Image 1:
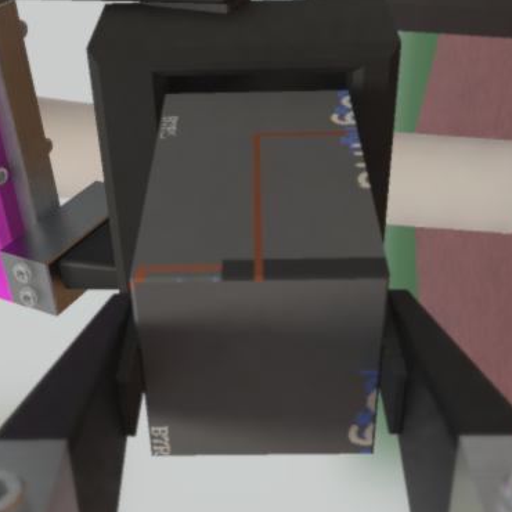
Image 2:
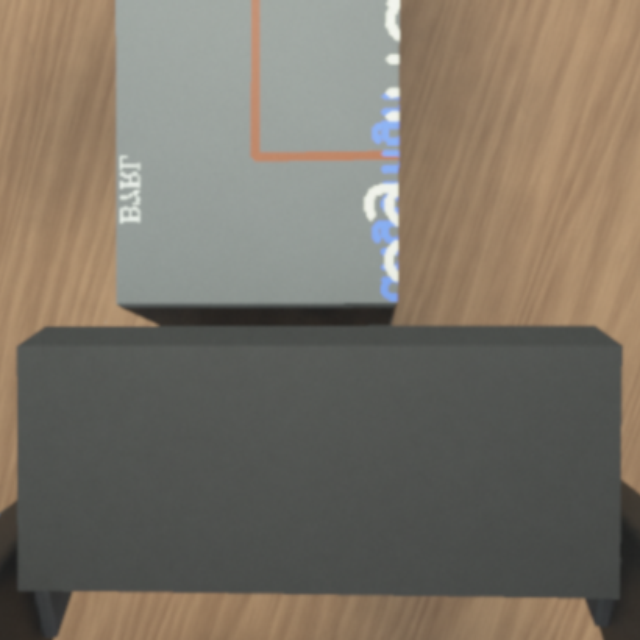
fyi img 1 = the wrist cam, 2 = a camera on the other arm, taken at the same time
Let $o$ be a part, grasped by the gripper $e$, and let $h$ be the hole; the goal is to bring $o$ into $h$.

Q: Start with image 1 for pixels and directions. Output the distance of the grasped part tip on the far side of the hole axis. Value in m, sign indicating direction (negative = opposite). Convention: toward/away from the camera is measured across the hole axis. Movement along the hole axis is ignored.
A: 0.0000
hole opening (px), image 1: (258, 162)
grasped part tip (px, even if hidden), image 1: (257, 171)
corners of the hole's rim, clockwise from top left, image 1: (161, 79), (353, 75), (345, 236), (174, 239)
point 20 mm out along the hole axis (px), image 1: (259, 215)
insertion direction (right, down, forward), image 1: [0.01, -0.57, 0.82]
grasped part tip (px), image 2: (270, 321)
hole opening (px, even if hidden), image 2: (270, 347)
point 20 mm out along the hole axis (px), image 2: (270, 202)
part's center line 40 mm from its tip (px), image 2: (270, 28)
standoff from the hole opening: 0.0036 m
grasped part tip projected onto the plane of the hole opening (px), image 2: (269, 347)
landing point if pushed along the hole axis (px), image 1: (257, 162)
